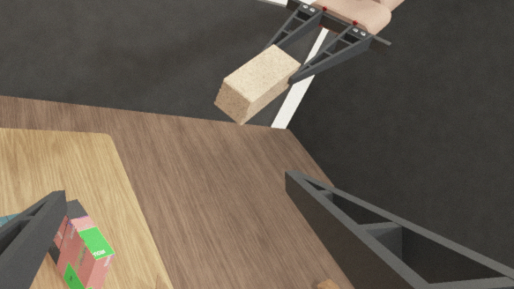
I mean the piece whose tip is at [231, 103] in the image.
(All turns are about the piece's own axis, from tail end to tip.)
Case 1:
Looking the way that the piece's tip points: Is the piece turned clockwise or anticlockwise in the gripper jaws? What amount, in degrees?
10° anticlockwise

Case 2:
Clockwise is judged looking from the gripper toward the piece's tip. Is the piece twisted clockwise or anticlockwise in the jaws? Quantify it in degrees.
10° anticlockwise
